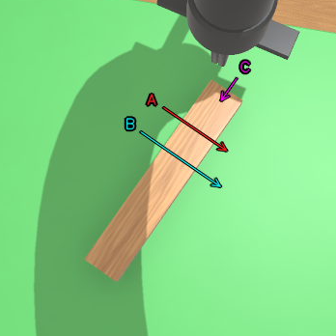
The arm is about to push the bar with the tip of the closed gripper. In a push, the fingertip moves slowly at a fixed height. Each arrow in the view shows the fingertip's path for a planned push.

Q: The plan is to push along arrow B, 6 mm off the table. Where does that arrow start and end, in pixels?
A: From (140, 132) to (220, 186)

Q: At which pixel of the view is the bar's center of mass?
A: (164, 180)

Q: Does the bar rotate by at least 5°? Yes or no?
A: Yes
